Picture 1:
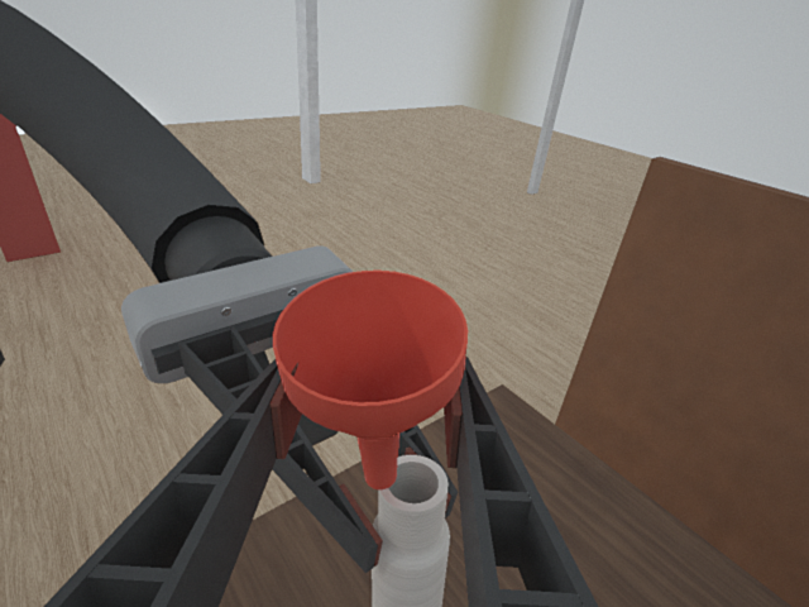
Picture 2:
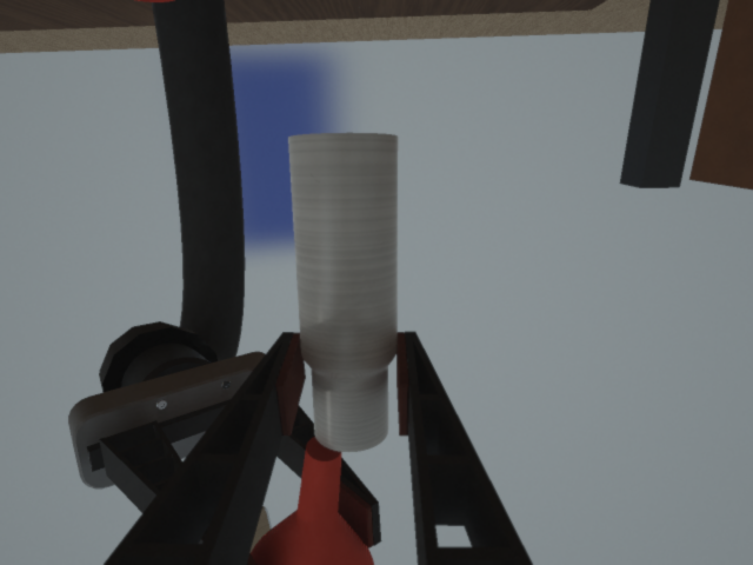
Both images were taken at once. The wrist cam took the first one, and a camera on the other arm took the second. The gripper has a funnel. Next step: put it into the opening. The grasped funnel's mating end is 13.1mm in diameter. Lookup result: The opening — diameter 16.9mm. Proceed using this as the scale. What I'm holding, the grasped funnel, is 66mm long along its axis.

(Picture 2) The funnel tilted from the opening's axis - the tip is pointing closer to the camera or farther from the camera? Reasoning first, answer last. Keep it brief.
Tip at [324, 447]
30 mm back along its center line: [316, 519]
If it were straight, that would be at [328, 531]
The difference has a component of 11.6 px farther from the camera
At about 2.48 px/mm, that's 11.6 / 2.48 = 4.7 mm
Its back end leans asin(4.7 / 30) = 9° that way, so its tip points closer to the camera
Answer: Closer

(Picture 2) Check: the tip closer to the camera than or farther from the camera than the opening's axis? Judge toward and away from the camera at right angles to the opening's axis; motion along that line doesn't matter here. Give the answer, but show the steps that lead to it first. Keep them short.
Picture 2: tip at [324, 447], opening at [351, 429]
Picture 1: tip at [380, 474], opening at [413, 481]
Let g be the gap along the axis, d the offset away from picture 2's camera, and s the offset to the right in picture 2
s ≈ -8.4 mm
In picture 2 it looks 4.8 mm out along the axis: 0.84 g - 0.54 d - 0.02 s = 4.8
In picture 1 it looks -10.7 mm across the axis (right is positive): 0.56 d + 0.83 s = -10.7
Solving: g = 1.2 mm, d = -6.7 mm
Answer: Closer

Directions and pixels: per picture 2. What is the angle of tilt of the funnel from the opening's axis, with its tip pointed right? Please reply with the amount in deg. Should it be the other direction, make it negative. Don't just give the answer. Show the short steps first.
Tip at [324, 447]
30 mm back along its center line: [316, 519]
If it were straight, that would be at [328, 531]
The difference has a component of 11.8 px left
At about 3.2 px/mm, that's 11.8 / 3.2 = 3.7 mm
Its back end leans asin(3.7 / 30) = 7° that way, so its tip points right
Answer: +7

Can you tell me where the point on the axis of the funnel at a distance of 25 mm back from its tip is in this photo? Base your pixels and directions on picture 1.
[377, 430]

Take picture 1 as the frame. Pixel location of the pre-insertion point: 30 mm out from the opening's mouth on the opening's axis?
[416, 411]

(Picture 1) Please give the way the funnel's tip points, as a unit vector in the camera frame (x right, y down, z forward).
[0.01, 0.75, 0.66]

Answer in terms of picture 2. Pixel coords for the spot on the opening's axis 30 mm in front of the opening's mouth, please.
[354, 510]

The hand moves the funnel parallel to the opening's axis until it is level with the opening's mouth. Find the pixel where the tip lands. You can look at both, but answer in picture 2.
[324, 444]

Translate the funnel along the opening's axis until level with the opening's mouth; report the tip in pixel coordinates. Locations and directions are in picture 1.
[380, 477]

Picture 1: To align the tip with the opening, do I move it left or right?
Right

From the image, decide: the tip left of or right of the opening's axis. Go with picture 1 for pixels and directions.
Left

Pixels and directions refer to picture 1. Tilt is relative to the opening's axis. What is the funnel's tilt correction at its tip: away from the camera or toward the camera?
The tip needs 11° toward the camera.
